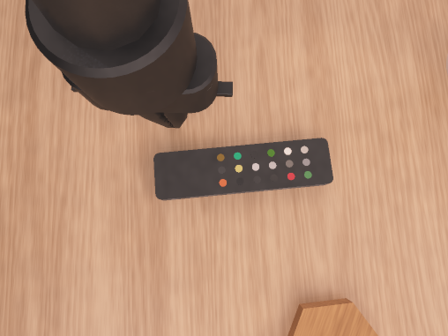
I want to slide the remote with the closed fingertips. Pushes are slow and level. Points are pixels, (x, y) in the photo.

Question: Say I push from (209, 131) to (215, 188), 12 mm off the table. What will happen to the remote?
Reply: It slides, and turns counterclockwise by about 25° (seen from above).
